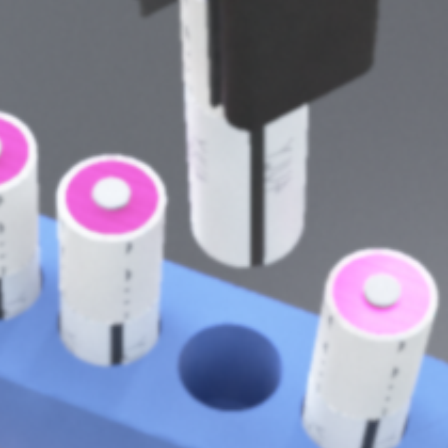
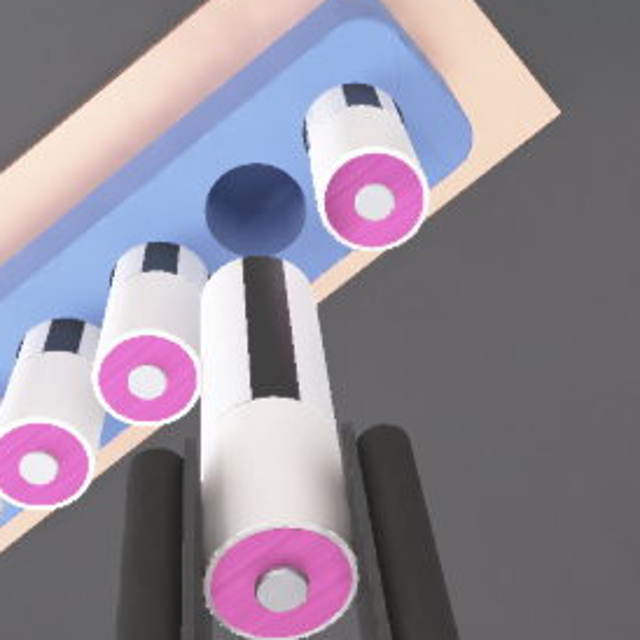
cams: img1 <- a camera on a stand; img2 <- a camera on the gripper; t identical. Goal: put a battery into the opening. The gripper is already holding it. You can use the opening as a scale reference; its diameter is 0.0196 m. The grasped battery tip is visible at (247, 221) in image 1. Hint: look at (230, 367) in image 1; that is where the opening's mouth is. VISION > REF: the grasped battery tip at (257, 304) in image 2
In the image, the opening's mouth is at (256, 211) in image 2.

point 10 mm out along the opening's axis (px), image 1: (233, 337)
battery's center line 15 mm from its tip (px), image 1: (247, 169)
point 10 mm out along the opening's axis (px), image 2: (256, 229)
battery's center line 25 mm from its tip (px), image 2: (265, 391)
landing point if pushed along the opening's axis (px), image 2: (254, 209)
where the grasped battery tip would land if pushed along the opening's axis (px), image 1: (230, 365)
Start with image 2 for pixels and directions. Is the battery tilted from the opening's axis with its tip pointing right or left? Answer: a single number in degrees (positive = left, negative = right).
1
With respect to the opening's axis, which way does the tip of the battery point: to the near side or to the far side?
near side
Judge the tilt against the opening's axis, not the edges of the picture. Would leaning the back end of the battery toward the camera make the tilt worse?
No
